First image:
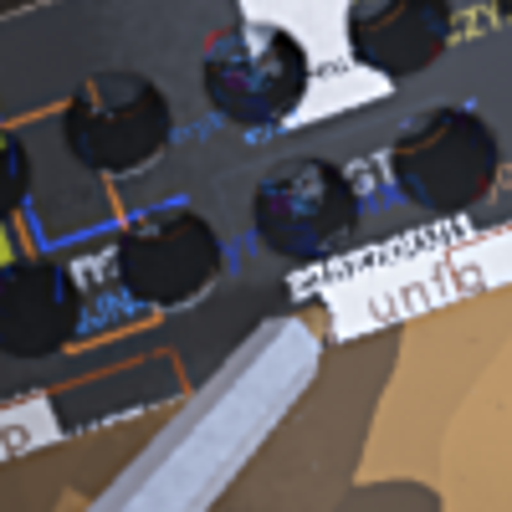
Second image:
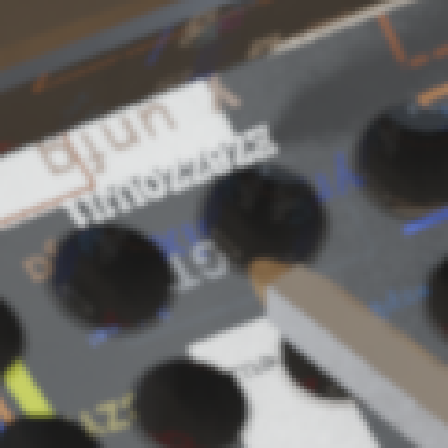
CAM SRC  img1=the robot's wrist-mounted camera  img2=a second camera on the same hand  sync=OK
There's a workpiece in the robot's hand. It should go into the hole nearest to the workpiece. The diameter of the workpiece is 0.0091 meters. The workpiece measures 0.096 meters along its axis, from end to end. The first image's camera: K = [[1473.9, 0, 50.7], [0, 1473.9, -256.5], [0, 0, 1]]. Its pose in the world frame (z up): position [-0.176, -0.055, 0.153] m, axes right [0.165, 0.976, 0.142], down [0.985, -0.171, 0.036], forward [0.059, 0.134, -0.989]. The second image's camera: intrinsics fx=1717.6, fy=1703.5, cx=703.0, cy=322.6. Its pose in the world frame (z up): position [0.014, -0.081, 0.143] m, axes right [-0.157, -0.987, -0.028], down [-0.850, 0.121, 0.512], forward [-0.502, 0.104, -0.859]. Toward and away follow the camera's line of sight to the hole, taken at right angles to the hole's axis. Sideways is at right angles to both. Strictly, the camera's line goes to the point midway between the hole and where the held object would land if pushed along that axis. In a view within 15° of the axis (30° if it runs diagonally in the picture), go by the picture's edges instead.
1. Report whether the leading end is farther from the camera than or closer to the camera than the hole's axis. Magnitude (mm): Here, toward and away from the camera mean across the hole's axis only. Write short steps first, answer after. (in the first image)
The first image: leading end at (327, 304), hole at (307, 212)
The second image: leading end at (247, 261), hole at (263, 222)
Let g be the gap along the axis, d the offset away from the first image's camera, and s the offset to the right in the first image
s ≈ -2.7 mm
In the first image it looks 12.3 mm out along the axis: 0.41 g + 0.91 d + 0.01 s = 12.3
In the second image it looks 5.3 mm out along the axis: 0.43 g - 0.65 d + 0.62 s = 5.3
Solving: g = 21.8 mm, d = 3.7 mm
Answer: farther, 3.7 mm
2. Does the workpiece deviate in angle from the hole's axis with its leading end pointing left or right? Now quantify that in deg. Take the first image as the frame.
right, 29°
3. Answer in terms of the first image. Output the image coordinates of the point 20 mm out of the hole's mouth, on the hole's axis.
(332, 268)
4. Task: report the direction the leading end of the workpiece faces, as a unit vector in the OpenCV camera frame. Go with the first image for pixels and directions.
[0.52, -0.09, 0.85]
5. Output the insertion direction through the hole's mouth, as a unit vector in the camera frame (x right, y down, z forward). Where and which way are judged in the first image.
[-0.01, -0.09, 1.00]
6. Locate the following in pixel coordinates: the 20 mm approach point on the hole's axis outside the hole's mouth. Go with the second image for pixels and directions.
(245, 286)
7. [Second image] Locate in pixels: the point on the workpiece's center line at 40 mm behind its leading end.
(403, 382)
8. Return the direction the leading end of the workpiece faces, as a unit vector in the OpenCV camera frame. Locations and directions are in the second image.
[-0.61, -0.36, 0.70]
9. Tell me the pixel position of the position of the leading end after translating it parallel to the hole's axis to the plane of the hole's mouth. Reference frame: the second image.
(267, 192)
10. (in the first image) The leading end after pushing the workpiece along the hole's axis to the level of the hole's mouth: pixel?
(300, 239)
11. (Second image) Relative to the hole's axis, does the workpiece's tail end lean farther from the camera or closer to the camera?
closer
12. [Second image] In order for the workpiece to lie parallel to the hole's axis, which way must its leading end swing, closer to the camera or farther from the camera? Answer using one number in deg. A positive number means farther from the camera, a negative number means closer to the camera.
-13
